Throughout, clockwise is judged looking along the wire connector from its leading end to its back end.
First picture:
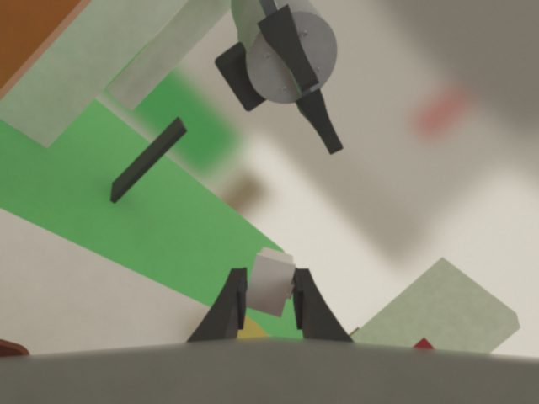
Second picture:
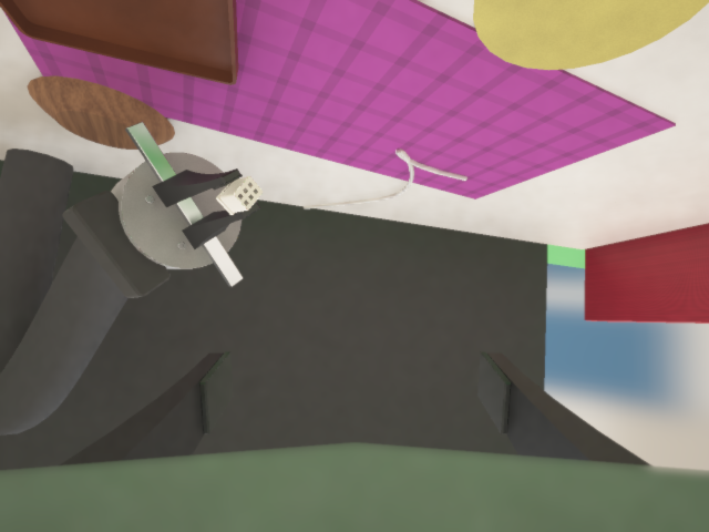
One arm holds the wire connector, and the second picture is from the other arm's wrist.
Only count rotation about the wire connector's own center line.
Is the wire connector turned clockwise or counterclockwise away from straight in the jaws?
counterclockwise

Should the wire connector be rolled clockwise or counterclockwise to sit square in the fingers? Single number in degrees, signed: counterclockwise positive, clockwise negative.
-15
